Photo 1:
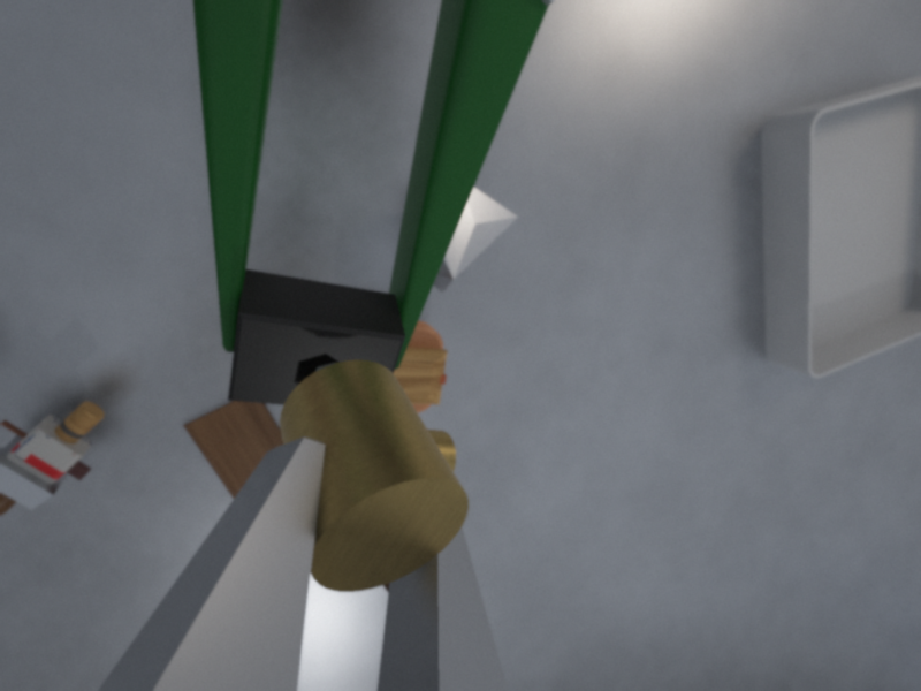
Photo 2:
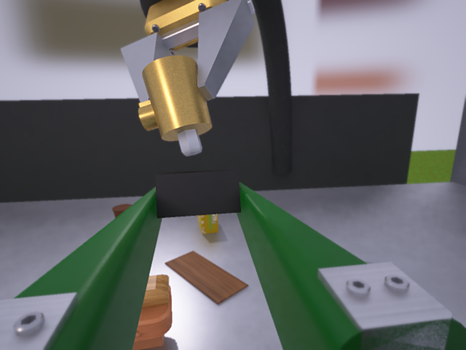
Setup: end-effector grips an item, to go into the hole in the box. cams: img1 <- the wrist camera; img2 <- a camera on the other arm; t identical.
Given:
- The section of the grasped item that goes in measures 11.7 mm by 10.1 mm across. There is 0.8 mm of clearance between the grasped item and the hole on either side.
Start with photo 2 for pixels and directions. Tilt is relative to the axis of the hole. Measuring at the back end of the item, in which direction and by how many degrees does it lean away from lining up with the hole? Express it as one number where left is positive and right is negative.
+12°
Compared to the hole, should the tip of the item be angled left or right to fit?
Left.
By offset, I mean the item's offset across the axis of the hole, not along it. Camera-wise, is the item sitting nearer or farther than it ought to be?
nearer
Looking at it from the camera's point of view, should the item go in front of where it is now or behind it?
behind
